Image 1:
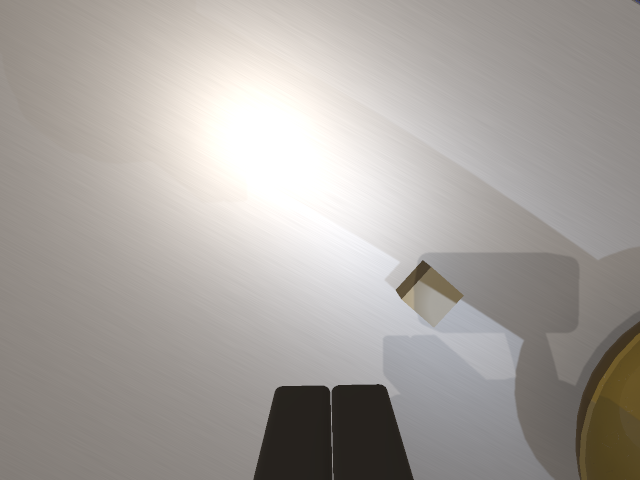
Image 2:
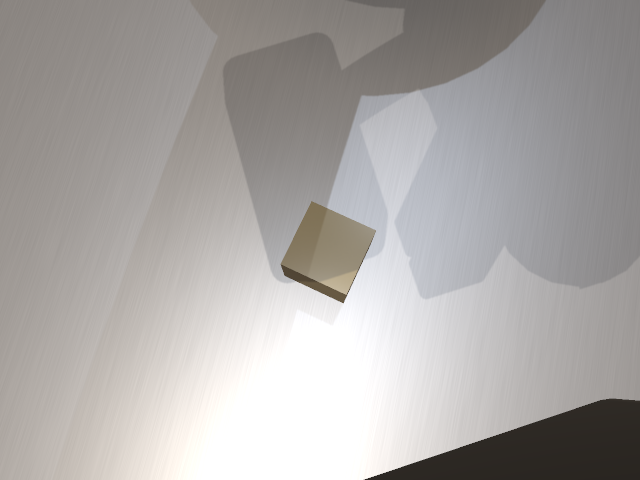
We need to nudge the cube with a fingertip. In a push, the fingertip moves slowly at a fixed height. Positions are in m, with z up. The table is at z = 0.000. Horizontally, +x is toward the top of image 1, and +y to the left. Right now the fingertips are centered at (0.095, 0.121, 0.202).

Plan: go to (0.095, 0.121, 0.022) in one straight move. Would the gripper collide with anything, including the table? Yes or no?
No
